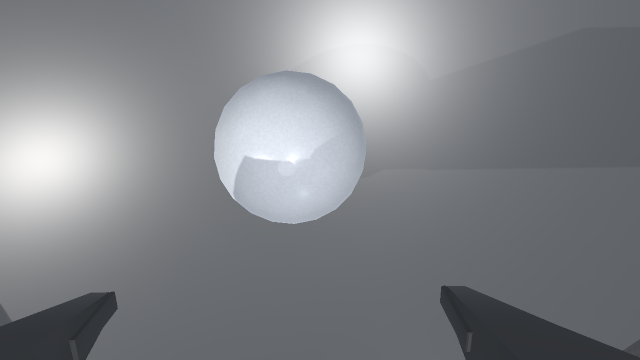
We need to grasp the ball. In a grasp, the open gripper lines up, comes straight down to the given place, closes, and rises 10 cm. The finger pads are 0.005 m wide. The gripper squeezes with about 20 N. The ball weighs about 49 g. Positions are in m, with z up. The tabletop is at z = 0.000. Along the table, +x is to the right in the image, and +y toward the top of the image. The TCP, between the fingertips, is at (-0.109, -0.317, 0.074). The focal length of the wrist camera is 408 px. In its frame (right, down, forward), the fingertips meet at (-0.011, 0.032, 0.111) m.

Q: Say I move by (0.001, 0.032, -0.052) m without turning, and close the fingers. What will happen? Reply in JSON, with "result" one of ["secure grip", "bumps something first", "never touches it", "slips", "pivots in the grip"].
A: {"result": "secure grip"}

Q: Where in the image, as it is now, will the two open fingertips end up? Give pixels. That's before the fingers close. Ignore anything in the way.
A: (170, 143) and (408, 140)

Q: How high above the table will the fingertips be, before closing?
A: 0.022 m
